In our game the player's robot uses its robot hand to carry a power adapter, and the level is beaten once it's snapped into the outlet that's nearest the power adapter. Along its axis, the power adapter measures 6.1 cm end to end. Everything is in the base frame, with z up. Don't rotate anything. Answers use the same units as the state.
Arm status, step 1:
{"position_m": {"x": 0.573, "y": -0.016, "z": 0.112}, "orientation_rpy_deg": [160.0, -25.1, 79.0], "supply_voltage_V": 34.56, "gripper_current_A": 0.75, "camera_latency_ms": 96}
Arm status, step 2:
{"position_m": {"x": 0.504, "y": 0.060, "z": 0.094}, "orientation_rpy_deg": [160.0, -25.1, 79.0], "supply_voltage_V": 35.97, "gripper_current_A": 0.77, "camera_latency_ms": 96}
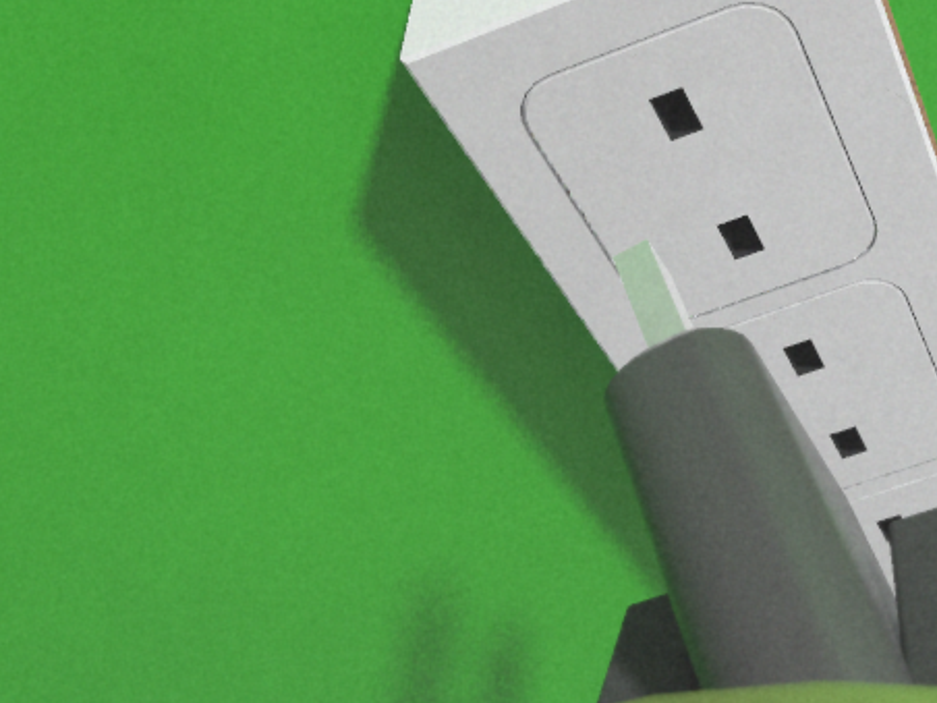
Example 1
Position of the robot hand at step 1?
{"x": 0.573, "y": -0.016, "z": 0.112}
